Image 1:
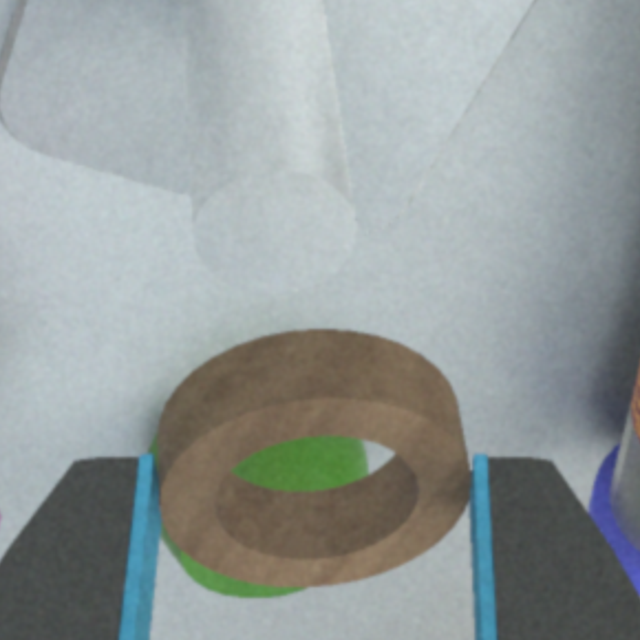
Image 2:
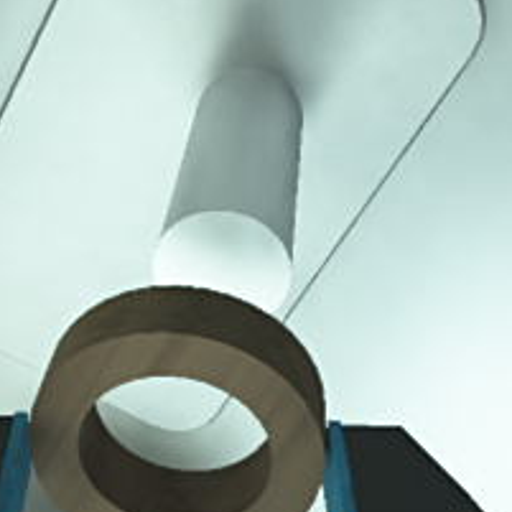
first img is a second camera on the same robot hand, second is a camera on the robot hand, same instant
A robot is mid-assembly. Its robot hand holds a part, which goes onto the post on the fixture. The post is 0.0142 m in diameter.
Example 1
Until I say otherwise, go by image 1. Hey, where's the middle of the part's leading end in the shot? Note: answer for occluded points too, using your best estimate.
(309, 431)
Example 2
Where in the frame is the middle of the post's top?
(275, 235)
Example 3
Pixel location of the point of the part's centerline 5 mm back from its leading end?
(315, 481)
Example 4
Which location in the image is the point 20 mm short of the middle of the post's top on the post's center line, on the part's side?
(294, 410)
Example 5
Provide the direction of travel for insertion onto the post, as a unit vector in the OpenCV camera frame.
[-0.11, -0.82, 0.56]
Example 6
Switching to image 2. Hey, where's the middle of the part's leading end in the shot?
(185, 400)
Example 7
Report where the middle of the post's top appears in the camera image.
(221, 271)
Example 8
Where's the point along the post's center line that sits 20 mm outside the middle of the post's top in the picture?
(199, 394)
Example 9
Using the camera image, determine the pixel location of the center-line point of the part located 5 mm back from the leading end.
(177, 439)
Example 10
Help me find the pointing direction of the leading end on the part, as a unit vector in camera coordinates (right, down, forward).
[0.11, -0.48, 0.87]
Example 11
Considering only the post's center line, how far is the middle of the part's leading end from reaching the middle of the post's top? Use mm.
21.7 mm
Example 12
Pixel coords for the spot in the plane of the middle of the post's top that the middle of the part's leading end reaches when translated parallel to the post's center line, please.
(211, 265)
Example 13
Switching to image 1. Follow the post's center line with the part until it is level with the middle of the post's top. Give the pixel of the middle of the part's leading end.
(288, 239)
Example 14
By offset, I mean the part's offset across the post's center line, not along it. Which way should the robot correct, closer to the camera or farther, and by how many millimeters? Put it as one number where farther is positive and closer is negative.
-0.7 mm
